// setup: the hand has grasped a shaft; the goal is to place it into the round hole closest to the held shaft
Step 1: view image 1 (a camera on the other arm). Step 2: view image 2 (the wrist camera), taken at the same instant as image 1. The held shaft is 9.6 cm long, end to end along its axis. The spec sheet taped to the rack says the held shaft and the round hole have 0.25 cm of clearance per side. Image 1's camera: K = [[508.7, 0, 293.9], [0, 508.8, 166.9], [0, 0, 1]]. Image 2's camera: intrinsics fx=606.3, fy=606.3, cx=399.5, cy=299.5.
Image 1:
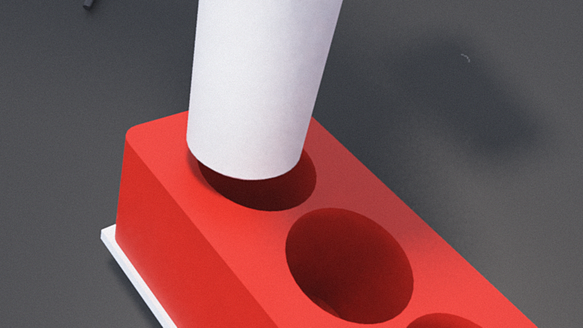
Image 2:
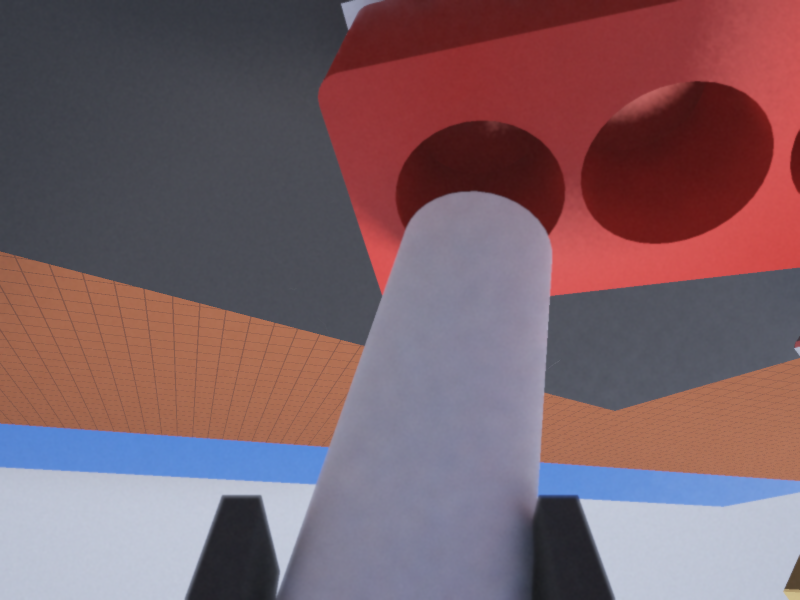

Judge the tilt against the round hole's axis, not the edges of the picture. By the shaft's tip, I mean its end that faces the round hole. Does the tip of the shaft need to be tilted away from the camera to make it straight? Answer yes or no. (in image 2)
yes

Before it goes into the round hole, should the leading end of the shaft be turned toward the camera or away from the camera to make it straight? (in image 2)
away

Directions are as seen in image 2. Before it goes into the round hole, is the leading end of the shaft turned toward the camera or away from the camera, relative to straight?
toward

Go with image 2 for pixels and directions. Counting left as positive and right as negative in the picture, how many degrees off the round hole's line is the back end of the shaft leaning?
7°

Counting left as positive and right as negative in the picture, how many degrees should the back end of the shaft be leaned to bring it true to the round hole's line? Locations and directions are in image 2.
-7°

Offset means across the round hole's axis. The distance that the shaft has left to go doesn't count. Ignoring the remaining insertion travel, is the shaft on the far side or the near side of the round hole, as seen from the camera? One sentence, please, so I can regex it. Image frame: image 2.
It is on the far side.

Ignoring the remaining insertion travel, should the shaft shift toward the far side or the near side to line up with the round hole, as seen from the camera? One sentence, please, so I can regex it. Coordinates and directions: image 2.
It should shift toward the near side.

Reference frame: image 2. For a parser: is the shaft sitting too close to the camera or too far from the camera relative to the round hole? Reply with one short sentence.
It is too far from the camera.
